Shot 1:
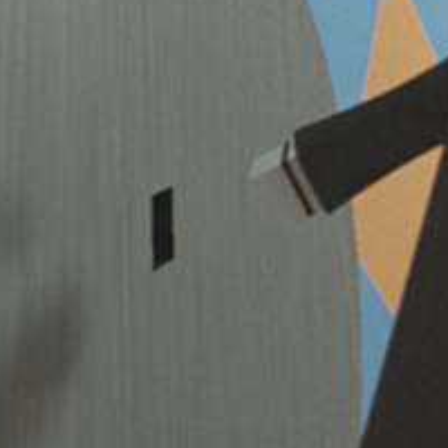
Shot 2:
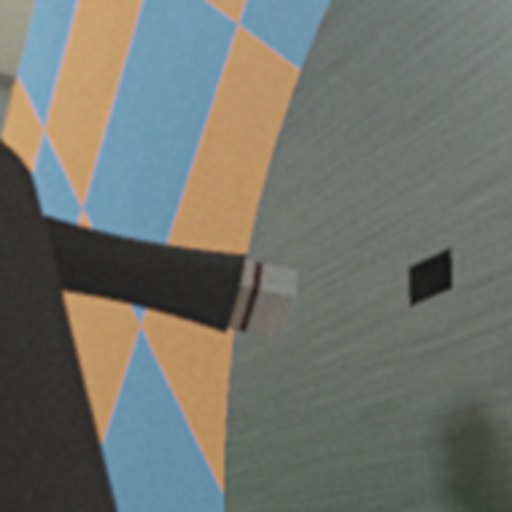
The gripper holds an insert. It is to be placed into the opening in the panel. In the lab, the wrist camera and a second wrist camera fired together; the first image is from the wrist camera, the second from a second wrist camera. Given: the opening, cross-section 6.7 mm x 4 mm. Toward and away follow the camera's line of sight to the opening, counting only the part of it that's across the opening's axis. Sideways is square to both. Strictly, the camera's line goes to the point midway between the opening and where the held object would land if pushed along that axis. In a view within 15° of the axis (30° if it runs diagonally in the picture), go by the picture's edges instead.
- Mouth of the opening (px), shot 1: (162, 227)
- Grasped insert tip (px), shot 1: (264, 196)
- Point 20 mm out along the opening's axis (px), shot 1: (356, 200)
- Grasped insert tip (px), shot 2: (289, 306)
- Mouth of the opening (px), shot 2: (429, 277)
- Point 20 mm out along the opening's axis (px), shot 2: (226, 241)
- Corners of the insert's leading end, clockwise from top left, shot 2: (298, 271), (296, 296), (280, 340), (283, 314)
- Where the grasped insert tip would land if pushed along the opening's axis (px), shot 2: (416, 327)
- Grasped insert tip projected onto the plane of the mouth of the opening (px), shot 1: (137, 214)

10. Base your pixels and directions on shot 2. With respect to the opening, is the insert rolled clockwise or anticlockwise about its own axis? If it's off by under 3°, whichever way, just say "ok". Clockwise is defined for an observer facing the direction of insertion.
Anticlockwise

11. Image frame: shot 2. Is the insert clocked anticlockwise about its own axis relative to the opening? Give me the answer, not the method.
Yes

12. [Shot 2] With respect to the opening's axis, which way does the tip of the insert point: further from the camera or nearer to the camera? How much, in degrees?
Nearer, 19°

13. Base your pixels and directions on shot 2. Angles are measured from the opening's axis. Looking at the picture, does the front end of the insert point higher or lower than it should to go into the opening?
lower

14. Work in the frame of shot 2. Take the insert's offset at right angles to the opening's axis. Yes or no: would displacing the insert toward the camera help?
Yes

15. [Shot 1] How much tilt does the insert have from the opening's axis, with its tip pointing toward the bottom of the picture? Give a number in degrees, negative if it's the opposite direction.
+19

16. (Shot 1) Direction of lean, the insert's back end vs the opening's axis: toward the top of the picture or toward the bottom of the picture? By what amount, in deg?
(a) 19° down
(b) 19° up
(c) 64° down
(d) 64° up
b
